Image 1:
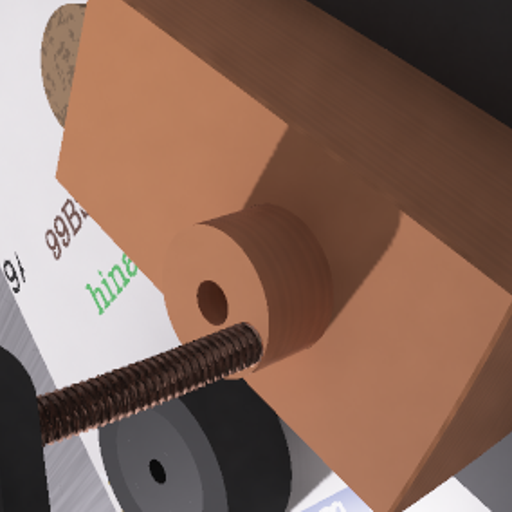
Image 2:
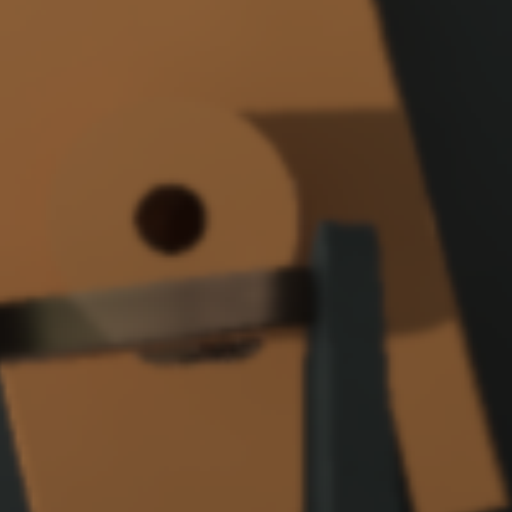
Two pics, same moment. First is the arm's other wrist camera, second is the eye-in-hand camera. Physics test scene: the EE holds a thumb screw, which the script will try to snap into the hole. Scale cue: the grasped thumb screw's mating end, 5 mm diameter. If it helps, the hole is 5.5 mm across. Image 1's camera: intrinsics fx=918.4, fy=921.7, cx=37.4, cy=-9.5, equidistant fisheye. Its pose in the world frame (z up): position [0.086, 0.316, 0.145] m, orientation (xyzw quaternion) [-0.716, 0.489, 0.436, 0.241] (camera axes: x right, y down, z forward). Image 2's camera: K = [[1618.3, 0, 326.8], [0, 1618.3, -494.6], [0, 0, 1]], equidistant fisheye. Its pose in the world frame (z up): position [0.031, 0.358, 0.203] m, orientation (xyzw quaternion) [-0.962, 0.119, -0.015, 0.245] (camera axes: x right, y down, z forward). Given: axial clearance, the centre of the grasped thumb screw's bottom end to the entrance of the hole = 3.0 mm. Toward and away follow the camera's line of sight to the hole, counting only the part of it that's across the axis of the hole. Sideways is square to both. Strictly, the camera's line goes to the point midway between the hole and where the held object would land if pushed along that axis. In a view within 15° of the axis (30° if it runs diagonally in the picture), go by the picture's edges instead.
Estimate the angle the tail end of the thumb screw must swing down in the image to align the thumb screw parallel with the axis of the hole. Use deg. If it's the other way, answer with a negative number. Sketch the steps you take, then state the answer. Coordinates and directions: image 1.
Tip at x=249, y=342
20 mm back along its center line: x=85, y=405
If it were straight, that would be at x=91, y=403
The difference has a component of 0.5 px down in the image
At about 10.36 px/mm, that's 0.5 / 10.36 = 0.0 mm
Its tail end leans asin(0.0 / 20) = 0° that way
Answer: 0
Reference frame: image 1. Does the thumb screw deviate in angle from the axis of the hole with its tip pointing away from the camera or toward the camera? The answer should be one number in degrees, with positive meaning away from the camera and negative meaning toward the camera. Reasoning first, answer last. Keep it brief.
If it were straight, the thumb screw would be seen about 52° from end-on
It's seen about 56° from end-on
Its tail end leans 56 - 52 = 4° away from the camera, so its tip points toward the camera
Answer: -4
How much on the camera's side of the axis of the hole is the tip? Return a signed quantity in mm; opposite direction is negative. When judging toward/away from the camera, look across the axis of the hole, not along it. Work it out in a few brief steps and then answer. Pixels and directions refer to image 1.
Tip at x=249, y=342, hole at x=212, y=302
Gap along the axis ≈ 3.0 mm
Pushed straight in, it lands at x=270, y=334
Its miss has a component of 43.2 px toward the camera
Scale that way ≈ 5.59 px/mm
Offset = 43.2 / 5.59 = 7.7 mm
Answer: 7.7
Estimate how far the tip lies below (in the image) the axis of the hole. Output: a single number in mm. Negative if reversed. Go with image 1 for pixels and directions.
5.7
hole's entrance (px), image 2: x=170, y=219
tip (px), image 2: x=234, y=328
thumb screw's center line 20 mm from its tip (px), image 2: x=185, y=324
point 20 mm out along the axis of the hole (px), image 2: x=131, y=201
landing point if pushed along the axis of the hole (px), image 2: x=237, y=328
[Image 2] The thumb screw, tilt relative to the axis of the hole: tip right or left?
right
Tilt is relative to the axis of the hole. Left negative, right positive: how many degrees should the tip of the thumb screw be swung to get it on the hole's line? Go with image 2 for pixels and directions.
-3°
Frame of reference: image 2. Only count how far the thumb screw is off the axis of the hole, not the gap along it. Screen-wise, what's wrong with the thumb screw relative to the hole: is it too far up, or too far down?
It's too far down on the screen.
